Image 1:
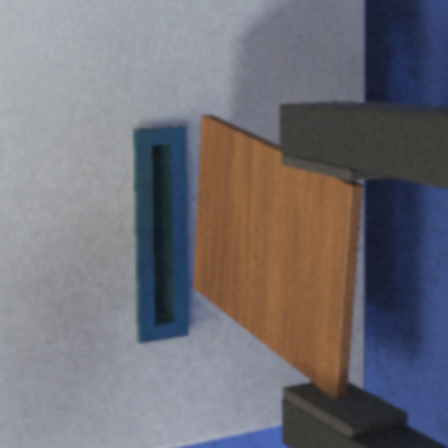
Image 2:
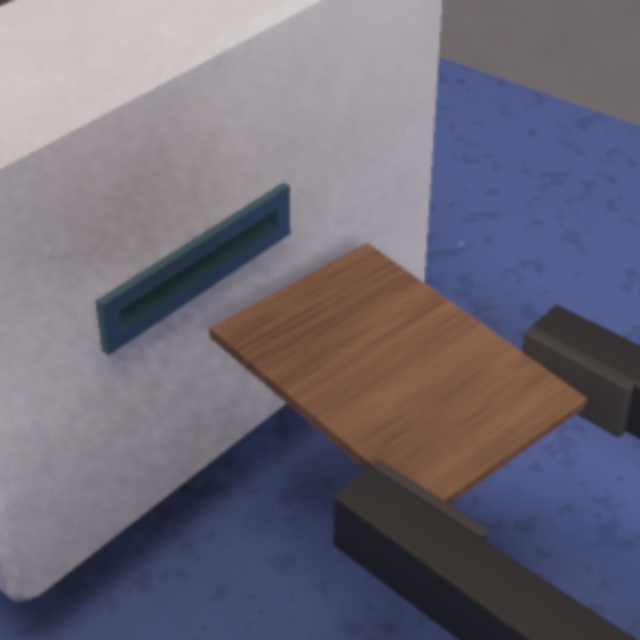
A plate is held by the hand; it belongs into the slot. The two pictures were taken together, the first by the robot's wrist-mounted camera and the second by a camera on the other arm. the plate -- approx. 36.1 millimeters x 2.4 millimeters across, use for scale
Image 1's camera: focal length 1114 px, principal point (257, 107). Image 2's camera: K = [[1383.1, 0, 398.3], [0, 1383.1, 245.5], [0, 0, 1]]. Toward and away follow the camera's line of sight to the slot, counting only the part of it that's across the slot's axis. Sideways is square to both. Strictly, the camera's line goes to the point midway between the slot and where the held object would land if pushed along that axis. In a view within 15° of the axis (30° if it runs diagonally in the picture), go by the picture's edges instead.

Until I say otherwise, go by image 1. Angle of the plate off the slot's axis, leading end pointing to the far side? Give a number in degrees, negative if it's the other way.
-3

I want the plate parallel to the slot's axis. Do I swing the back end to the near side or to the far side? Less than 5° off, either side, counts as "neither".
neither

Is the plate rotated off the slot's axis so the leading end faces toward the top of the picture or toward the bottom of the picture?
up
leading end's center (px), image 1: (202, 202)
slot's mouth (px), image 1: (163, 235)
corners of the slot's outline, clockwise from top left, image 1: (151, 145), (171, 143), (174, 322), (154, 325)
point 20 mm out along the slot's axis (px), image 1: (204, 252)
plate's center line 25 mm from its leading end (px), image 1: (262, 240)
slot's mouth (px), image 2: (203, 267)
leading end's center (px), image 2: (290, 287)
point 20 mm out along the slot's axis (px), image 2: (286, 317)
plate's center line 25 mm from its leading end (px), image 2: (386, 361)
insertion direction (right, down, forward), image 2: [-0.77, -0.42, 0.48]
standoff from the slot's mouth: 12.9 mm
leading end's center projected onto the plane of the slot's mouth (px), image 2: (238, 257)
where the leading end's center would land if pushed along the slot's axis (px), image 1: (175, 193)
